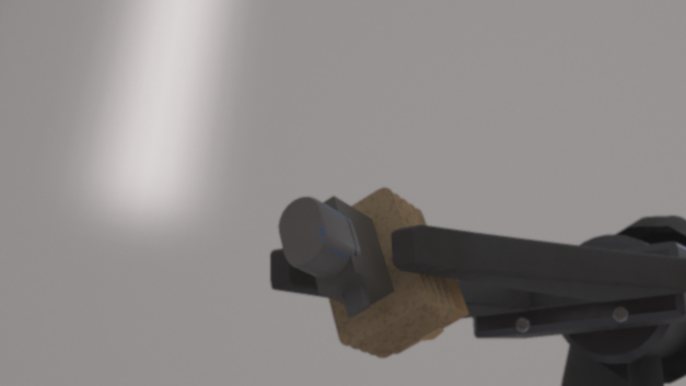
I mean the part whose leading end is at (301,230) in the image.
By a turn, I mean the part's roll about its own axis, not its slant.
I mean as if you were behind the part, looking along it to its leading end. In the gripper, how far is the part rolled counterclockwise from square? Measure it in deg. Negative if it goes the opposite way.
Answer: -22
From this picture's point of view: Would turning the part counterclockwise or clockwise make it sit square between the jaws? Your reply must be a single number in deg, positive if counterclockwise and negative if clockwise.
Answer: -22
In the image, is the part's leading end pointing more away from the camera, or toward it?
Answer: Toward
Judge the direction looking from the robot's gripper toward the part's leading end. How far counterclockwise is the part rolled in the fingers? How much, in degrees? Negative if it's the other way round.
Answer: -22
